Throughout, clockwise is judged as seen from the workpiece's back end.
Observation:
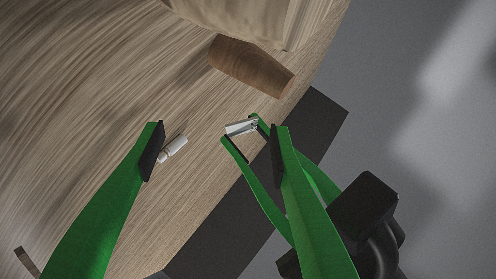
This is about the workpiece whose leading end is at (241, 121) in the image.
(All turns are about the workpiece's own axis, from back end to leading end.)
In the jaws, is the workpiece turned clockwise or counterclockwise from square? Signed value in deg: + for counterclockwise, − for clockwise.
24
